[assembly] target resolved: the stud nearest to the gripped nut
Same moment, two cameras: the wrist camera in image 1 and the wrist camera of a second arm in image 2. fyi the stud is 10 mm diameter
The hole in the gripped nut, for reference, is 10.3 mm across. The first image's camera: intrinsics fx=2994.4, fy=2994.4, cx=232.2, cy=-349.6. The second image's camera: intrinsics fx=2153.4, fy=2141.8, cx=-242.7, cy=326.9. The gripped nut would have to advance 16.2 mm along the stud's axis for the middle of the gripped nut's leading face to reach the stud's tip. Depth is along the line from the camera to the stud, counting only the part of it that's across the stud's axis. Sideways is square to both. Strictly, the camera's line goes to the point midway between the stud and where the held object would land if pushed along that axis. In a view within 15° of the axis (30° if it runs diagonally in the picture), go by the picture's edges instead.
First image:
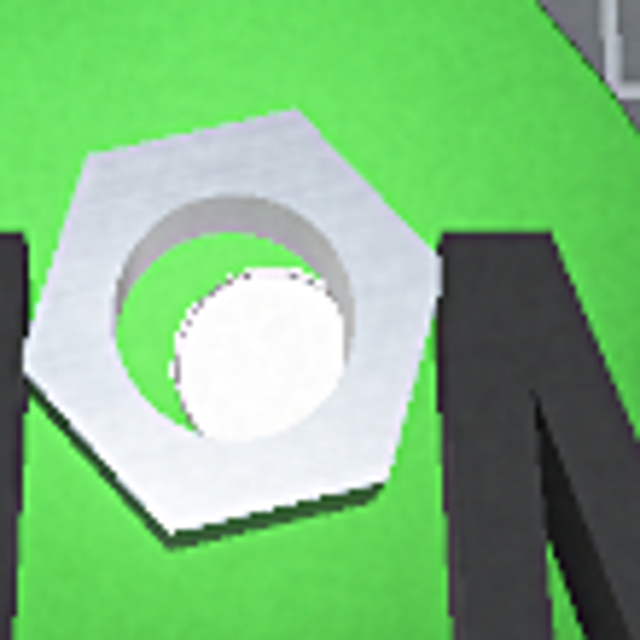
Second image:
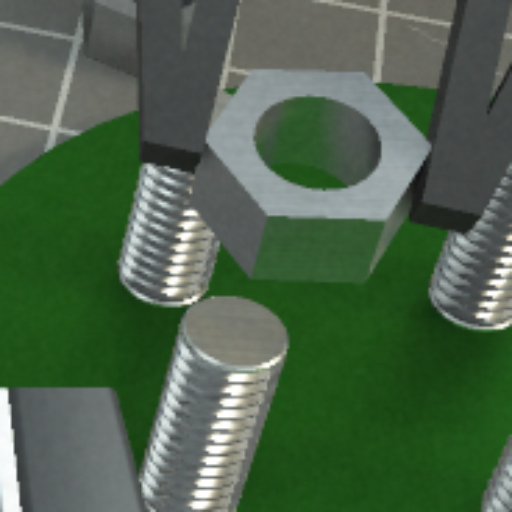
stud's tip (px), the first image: (270, 367)
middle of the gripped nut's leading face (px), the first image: (229, 347)
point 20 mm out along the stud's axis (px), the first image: (276, 370)
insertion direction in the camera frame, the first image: [0.00, 0.23, 0.97]
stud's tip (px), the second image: (235, 330)
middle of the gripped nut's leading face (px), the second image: (298, 209)
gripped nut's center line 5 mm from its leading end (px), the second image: (309, 170)
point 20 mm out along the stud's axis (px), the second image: (285, 162)
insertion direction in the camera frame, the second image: [-0.05, 0.71, 0.71]
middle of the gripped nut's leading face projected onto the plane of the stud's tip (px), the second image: (256, 343)
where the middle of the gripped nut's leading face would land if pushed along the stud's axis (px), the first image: (230, 348)
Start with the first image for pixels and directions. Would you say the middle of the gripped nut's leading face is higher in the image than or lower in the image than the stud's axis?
higher
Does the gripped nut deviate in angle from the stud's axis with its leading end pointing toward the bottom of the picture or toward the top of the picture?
down
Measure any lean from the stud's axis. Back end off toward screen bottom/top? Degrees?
Toward screen top, 9°
